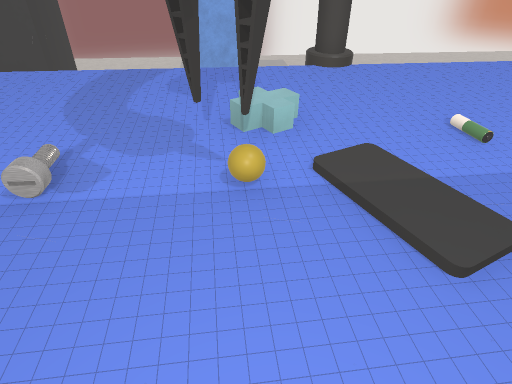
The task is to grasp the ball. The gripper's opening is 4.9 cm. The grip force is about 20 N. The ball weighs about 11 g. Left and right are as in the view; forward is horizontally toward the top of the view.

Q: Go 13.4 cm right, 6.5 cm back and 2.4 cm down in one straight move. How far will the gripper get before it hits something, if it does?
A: All the way
